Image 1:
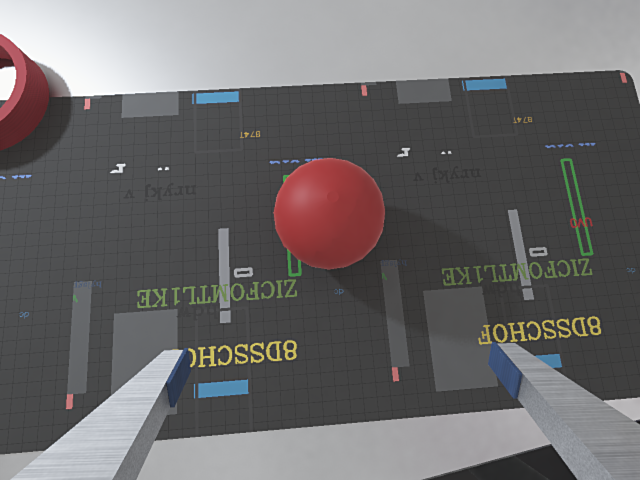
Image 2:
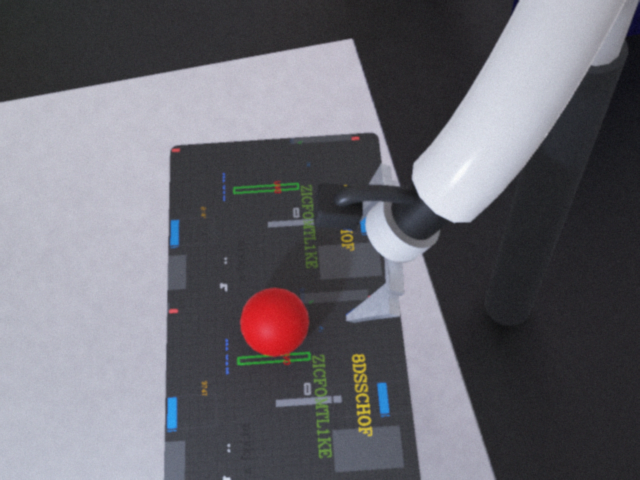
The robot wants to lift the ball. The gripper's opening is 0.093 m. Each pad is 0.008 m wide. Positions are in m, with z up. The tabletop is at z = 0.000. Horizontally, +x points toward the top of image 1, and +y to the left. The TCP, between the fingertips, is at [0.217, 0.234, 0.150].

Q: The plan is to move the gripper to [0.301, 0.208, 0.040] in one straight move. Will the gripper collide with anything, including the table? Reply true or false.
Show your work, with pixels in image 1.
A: Path of the gripper's tip: [341, 356] to [366, 203]
Height above the table: 0.150 m to 0.040 m
After 0.117 m, a finger hits the ball at [285, 222].
Answer: true

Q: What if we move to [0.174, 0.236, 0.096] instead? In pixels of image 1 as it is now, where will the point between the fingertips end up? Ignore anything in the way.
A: [328, 444]

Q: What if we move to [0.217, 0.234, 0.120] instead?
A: [334, 347]

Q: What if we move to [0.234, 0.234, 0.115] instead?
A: [333, 304]

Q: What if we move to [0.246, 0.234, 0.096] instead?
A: [330, 278]
